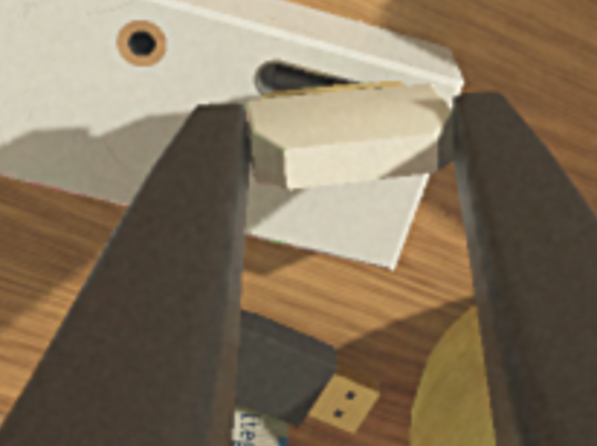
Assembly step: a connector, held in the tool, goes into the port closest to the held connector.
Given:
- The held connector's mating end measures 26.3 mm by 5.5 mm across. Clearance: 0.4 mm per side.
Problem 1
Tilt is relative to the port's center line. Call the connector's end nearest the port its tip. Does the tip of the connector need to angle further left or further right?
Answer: Further right
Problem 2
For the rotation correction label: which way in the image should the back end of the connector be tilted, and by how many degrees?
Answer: Left, 7°
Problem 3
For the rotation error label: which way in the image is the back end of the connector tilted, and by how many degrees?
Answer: Right, 7°
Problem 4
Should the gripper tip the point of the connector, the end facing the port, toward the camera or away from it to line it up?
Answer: Toward the camera
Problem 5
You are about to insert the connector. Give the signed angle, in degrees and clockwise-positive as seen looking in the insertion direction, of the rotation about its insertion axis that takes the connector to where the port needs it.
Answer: +20°
